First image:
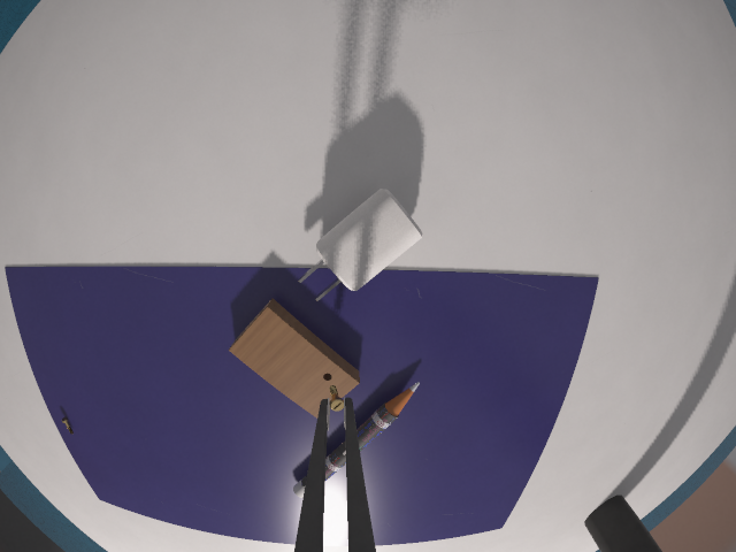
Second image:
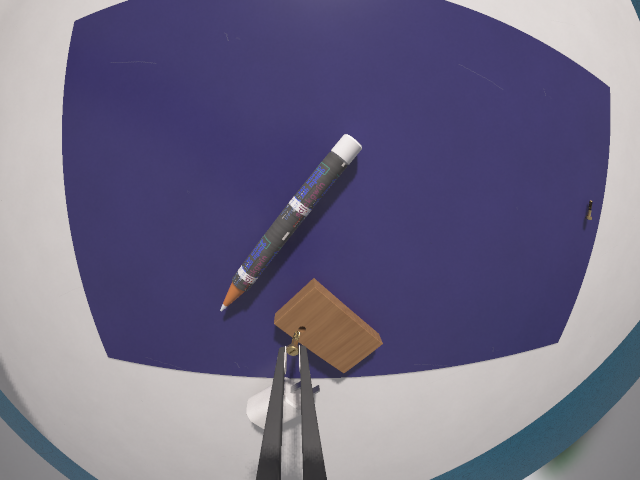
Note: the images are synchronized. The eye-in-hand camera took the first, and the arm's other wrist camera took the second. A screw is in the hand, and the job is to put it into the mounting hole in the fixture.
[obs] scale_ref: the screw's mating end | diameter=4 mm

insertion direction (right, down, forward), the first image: [-0.06, -0.29, 0.96]
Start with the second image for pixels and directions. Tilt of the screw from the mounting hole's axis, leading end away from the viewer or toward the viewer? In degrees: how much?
2° toward
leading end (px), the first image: (332, 387)
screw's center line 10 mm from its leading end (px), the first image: (335, 397)
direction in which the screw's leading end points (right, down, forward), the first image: [-0.23, -0.24, 0.94]
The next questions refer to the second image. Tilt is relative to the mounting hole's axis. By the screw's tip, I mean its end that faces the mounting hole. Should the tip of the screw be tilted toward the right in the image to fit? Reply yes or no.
no
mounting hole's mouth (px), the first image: (327, 377)
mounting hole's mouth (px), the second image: (302, 329)
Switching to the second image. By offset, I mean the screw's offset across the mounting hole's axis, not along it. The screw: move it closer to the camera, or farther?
Farther
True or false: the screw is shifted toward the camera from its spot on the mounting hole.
True
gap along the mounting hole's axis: 7.4 mm
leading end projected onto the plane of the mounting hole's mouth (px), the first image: (333, 380)
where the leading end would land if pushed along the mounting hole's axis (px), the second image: (297, 326)
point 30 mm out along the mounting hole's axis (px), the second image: (303, 359)
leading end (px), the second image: (297, 333)
